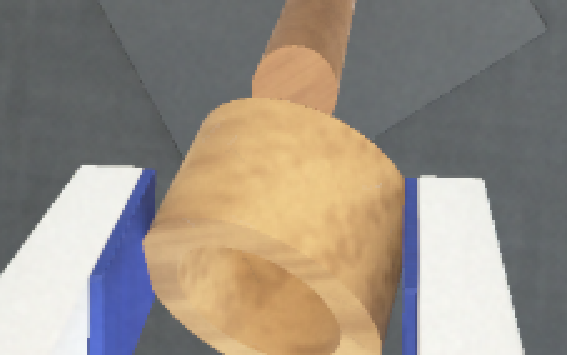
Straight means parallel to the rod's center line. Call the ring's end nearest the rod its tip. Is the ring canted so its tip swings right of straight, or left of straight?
Right

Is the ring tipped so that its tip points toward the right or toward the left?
Its tip points toward the right.

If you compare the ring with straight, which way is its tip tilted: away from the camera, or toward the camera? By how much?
Toward the camera, 33 degrees

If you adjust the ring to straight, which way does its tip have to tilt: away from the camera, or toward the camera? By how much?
Away from the camera, 33 degrees

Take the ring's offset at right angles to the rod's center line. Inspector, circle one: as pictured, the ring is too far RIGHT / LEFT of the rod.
Right

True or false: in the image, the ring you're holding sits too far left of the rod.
False

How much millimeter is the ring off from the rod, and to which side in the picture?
5.5 mm to the right
